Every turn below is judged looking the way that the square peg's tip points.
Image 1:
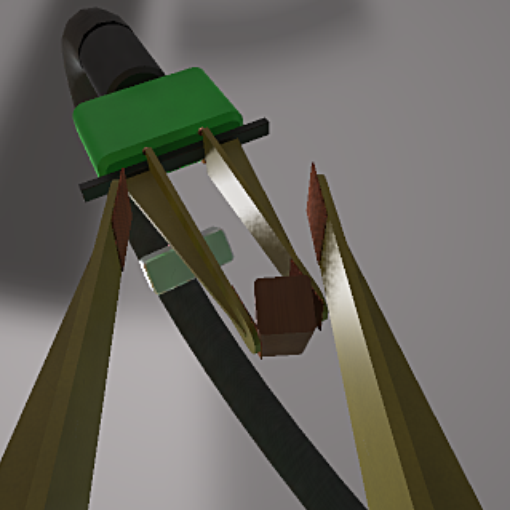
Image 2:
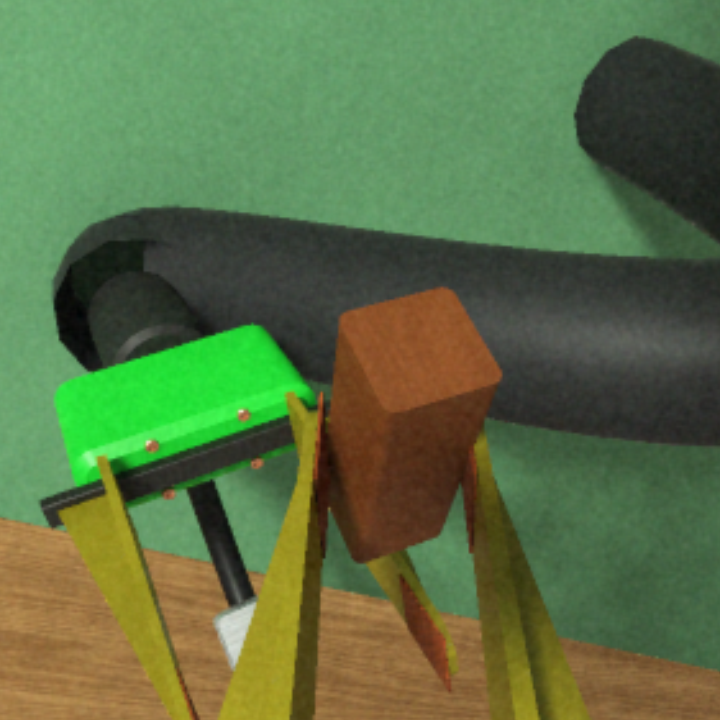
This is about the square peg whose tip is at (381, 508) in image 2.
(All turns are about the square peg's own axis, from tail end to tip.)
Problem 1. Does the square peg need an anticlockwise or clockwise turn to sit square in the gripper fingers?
clockwise
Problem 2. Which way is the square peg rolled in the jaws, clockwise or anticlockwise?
anticlockwise
